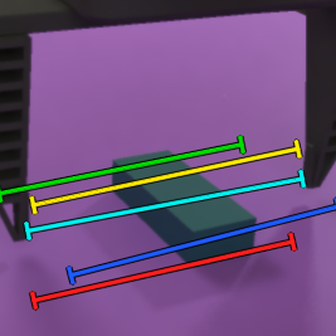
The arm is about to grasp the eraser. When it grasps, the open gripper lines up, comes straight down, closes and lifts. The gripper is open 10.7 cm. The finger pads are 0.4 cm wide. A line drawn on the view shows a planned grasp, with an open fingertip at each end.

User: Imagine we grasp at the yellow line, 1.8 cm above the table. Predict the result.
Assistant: The fingers miss it, and close on air.
